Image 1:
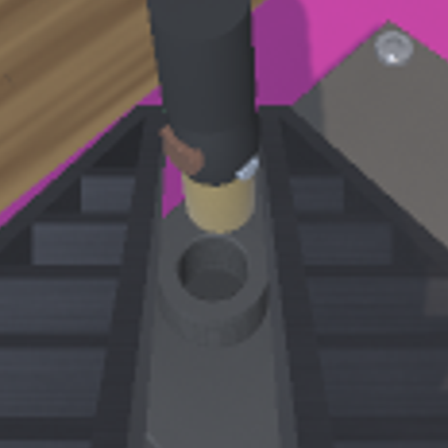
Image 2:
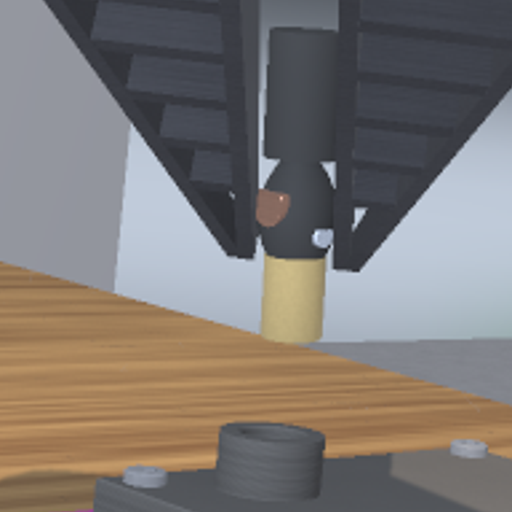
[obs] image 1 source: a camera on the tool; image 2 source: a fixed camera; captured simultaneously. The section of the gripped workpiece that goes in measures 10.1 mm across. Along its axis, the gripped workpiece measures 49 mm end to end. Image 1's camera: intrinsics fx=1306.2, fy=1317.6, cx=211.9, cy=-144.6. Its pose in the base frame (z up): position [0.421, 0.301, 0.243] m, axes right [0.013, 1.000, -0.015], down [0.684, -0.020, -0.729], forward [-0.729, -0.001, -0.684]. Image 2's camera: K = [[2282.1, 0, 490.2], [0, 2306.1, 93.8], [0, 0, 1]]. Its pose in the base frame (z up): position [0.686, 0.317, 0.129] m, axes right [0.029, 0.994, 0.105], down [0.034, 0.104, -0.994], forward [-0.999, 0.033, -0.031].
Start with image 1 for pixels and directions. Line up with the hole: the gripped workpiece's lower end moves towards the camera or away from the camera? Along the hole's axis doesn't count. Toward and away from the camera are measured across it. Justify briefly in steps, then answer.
Image 1: tip at [220, 202], hole at [213, 266]
Image 2: tip at [291, 337], hole at [273, 432]
Let g be the gap along the axis, d the offset away from image 1's camera, and s the offset to the right in image 1
s ≈ 1.3 mm
In image 1 it looks 8.8 mm out along the axis: 0.49 g + 0.87 d - 0.01 s = 8.8
In image 2 it looks 15.3 mm out along the axis: 0.98 g + 0.18 d - 0.01 s = 15.3
Solving: g = 15.4 mm, d = 1.5 mm
=> towards
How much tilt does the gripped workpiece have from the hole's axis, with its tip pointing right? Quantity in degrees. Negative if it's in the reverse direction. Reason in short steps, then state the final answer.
Tip at [220, 202]
30 mm back along its center line: [208, 88]
If it were straight, that would be at [218, 74]
The difference has a component of 10.1 px left
At about 7.72 px/mm, that's 10.1 / 7.72 = 1.3 mm
Its back end leans asin(1.3 / 30) = 2° that way, so its tip points right
=> 2
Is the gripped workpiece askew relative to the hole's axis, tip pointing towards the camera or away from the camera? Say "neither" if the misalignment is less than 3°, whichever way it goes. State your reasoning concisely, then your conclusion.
Tip at [220, 202]
30 mm back along its center line: [208, 88]
If it were straight, that would be at [218, 74]
The difference has a component of 12.9 px towards the camera
At about 6.3 px/mm, that's 12.9 / 6.3 = 2.0 mm
Its back end leans asin(2.0 / 30) = 4° that way, so its tip points away from the camera
=> away
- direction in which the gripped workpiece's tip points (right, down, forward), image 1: [0.06, 0.68, 0.73]
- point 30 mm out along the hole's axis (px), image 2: [291, 246]
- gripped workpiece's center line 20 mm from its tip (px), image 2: [297, 214]
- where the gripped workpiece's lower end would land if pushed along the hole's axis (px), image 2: [281, 431]
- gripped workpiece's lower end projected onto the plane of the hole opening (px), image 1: [221, 257]
